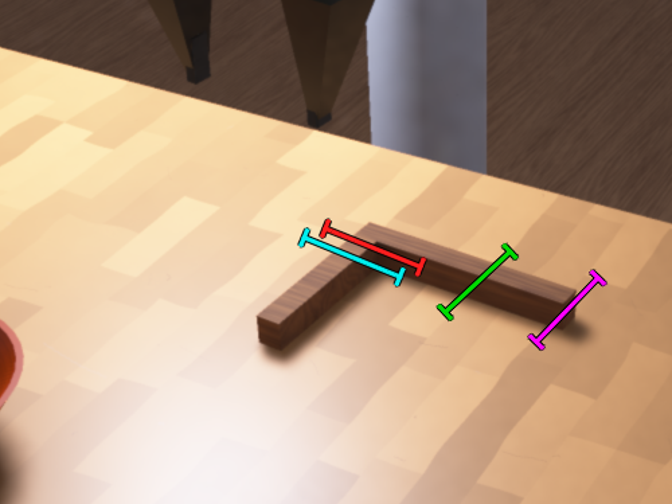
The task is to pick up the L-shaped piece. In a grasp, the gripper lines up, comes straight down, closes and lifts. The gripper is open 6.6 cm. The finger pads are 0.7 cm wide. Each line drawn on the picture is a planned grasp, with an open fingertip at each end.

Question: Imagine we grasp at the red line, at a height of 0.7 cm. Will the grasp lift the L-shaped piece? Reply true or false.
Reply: false
